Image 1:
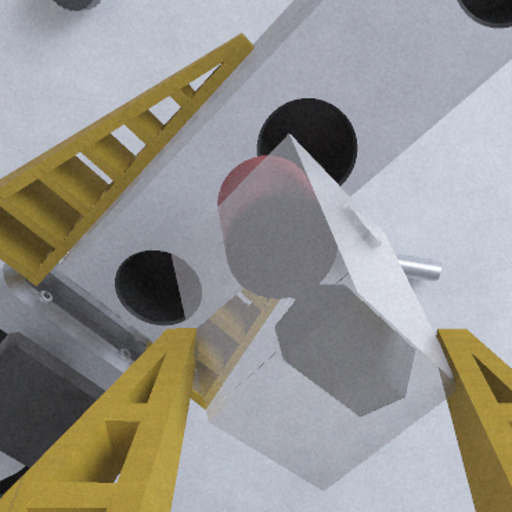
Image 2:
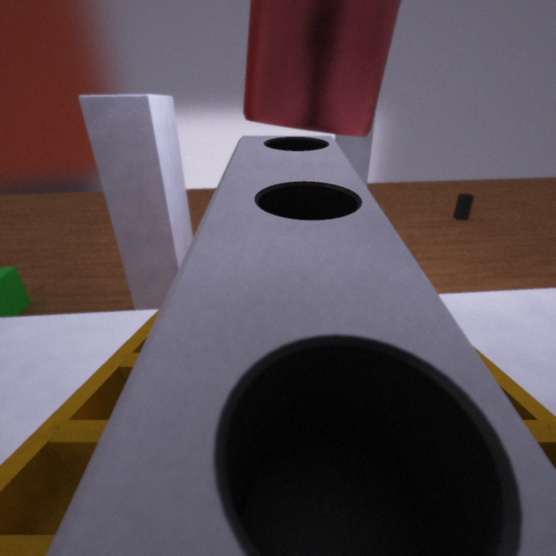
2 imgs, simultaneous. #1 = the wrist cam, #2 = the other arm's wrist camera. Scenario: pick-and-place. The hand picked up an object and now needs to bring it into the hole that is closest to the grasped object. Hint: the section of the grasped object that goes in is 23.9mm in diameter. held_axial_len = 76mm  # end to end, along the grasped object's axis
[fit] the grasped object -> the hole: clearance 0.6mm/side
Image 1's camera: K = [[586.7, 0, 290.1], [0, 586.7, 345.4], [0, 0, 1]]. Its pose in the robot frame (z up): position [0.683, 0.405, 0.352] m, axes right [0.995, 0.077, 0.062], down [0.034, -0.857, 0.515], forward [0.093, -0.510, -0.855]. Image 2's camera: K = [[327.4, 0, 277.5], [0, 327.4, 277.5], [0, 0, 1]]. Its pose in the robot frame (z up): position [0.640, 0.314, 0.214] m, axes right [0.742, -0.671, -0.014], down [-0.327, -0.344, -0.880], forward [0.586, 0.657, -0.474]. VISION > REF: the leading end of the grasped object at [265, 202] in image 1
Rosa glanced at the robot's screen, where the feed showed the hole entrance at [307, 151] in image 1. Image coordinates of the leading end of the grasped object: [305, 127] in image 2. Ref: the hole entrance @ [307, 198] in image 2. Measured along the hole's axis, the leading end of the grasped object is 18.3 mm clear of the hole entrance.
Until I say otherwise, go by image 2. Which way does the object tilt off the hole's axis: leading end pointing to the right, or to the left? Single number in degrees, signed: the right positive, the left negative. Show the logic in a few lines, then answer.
Leading end at [305, 127]
10 mm back along its center line: [315, 65]
If it were straight, that would be at [308, 64]
The difference has a component of 6.6 px to the right
At about 5.82 px/mm, that's 6.6 / 5.82 = 1.1 mm
Its rear end leans asin(1.1 / 10) = 6° that way, so its leading end points to the left
Final answer: -6
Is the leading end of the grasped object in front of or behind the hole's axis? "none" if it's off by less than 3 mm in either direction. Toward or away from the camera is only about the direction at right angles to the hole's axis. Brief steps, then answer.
Image 2: leading end at [305, 127], hole at [307, 198]
Image 1: leading end at [265, 202], hole at [307, 151]
Let g be the gap along the axis, d the offset away from image 2's camera, and s the offset to the right in image 2
s ≈ -1.2 mm
In image 2 it looks 12.8 mm out along the axis: 0.94 g + 0.35 d = 12.8
In image 1 it looks -11.0 mm across the axis (right is positive): 0.83 d + 0.56 s = -11.0
Solving: g = 18.3 mm, d = -12.4 mm
Final answer: In front
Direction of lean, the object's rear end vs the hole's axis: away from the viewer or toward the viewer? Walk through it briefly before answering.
If it were straight, the object would be seen about 80° from end-on
It's seen about 88° from end-on
Its rear end leans 88 - 80 = 8° away from the viewer, so its leading end points toward the viewer
Final answer: Away
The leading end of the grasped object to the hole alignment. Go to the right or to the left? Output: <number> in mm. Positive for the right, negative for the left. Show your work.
Leading end at [305, 127], hole at [307, 198]
Gap along the axis ≈ 18.3 mm
Pushed straight in, it lands at [301, 218]
Its miss has a component of 5.0 px to the left
Scale that way ≈ 4.27 px/mm
Offset = 5.0 / 4.27 = 1.2 mm
Final answer: 1.2
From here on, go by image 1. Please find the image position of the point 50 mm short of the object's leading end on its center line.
[304, 309]
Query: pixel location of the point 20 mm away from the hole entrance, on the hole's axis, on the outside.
[308, 177]
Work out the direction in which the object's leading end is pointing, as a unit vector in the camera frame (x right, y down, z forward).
[-0.17, -0.58, 0.80]
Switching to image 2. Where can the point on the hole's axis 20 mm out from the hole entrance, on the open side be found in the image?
[312, 109]
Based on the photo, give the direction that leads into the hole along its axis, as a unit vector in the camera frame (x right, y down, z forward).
[0.00, 0.83, 0.56]
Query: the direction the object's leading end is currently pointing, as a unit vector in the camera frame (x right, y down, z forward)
[-0.13, 0.88, 0.45]
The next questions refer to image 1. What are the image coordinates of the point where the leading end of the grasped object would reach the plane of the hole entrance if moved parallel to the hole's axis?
[268, 176]
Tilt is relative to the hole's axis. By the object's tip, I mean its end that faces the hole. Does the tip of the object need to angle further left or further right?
Further right
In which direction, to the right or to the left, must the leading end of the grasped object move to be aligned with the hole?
Right
